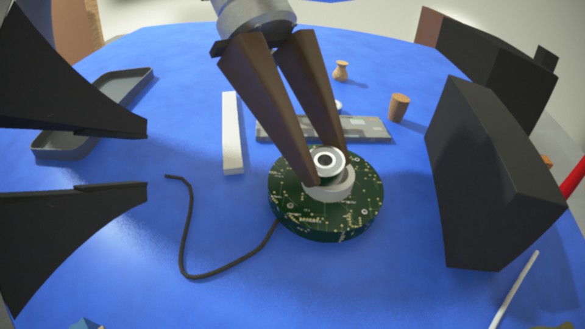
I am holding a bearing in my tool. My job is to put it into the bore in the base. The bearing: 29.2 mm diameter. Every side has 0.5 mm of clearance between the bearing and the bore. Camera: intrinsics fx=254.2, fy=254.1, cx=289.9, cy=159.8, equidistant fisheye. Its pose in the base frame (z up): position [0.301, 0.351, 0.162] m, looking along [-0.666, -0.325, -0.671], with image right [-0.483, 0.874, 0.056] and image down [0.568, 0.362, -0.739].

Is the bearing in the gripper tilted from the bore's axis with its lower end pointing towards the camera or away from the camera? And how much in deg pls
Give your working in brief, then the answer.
Lower end at [324, 170]
10 mm back along its center line: [324, 161]
If it were straight, that would be at [326, 160]
The difference has a component of 1.5 px towards the camera
At about 0.93 px/mm, that's 1.5 / 0.93 = 1.6 mm
Its top leans asin(1.6 / 10) = 9° that way, so its lower end points away from the camera
So: away, 9 degrees

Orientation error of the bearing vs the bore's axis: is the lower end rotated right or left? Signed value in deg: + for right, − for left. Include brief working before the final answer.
Lower end at [324, 170]
10 mm back along its center line: [324, 161]
If it were straight, that would be at [326, 160]
The difference has a component of 1.3 px left
At about 1.4 px/mm, that's 1.3 / 1.4 = 0.9 mm
Its top leans asin(0.9 / 10) = 5° that way, so its lower end points right
So: 5

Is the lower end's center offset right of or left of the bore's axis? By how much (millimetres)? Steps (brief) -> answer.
Lower end at [324, 170], bore at [329, 171]
Gap along the axis ≈ 4.2 mm
Pushed straight in, it lands at [323, 174]
Its miss has a component of 5.0 px left
Scale that way ≈ 1.32 px/mm
Offset = 5.0 / 1.32 = 3.8 mm
So: left, 3.8 mm

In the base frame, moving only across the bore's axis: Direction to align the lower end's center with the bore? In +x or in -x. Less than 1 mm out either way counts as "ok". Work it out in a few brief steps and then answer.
Move right ≈ 3.8 mm, along [-0.25, 0.97, 0.00]
Move away from the camera ≈ 4.9 mm, along [-0.97, -0.25, 0.00]
x: 3.8 × -0.25 + 4.9 × -0.97 = -5.7 mm
So: -x

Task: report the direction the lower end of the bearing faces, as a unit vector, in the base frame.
[-0.17, 0.05, -0.98]

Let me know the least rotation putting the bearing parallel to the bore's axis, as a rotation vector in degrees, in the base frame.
[-3, -10, 0]

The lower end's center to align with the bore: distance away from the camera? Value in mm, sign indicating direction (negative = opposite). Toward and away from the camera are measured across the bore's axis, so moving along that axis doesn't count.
4.9

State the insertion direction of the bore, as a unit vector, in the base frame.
[0.00, 0.00, -1.00]

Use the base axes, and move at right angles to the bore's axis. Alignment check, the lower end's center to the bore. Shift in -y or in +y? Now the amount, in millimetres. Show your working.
Move right ≈ 3.8 mm, along [-0.25, 0.97, 0.00]
Move away from the camera ≈ 4.9 mm, along [-0.97, -0.25, 0.00]
y: 3.8 × 0.97 + 4.9 × -0.25 = 2.5 mm
So: +y, 2.5 mm

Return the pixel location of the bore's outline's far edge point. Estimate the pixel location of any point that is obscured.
[332, 158]

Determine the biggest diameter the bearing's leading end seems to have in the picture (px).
39 px

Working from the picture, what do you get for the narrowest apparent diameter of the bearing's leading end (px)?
31 px

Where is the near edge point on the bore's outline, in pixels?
[326, 185]

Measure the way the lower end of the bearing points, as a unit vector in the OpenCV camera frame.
[0.07, 0.65, 0.76]

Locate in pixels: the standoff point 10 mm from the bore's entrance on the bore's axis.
[331, 161]

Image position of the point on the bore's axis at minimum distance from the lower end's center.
[330, 167]
